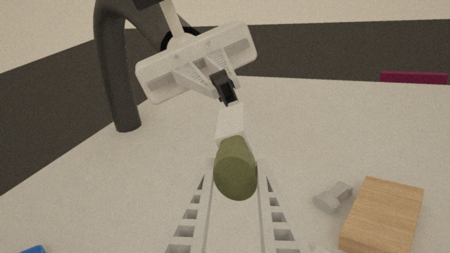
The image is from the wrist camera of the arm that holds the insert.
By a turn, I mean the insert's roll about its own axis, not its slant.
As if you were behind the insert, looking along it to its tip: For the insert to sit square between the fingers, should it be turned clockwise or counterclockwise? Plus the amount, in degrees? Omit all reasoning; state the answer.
Clockwise, 22°
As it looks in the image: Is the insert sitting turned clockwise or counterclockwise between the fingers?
Counterclockwise
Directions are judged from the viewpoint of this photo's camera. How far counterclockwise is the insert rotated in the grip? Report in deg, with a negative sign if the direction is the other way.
22
